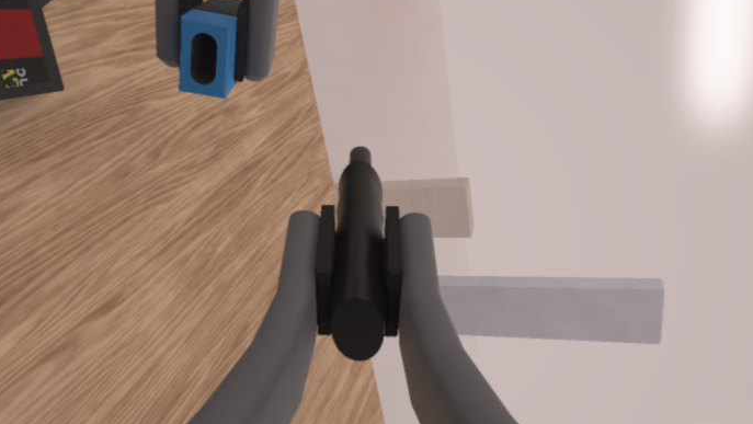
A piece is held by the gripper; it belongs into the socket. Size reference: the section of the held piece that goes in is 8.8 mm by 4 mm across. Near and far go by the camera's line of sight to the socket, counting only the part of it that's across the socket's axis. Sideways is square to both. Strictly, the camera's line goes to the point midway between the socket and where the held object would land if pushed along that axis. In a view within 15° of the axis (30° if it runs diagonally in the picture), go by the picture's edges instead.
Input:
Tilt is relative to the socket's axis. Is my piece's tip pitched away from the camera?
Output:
No.
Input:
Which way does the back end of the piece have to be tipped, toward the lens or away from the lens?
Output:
Toward the lens
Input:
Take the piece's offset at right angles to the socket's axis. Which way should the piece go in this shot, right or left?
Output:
It should go left.
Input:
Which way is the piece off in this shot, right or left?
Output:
It's off to the right.
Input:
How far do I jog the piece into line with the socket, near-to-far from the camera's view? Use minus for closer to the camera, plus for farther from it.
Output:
-5.5 mm
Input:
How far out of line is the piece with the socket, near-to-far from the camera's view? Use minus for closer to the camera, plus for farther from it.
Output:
+5.5 mm
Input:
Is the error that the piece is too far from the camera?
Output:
Yes
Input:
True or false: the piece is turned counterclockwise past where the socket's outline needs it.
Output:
True
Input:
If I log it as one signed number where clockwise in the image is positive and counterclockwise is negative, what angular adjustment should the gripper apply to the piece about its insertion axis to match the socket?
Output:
14°
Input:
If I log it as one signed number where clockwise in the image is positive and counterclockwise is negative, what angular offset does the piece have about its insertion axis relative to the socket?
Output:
-14°
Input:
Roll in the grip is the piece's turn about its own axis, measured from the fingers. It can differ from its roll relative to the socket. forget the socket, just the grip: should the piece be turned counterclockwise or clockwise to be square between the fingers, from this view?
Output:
clockwise
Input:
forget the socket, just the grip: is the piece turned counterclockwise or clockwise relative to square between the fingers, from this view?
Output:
counterclockwise
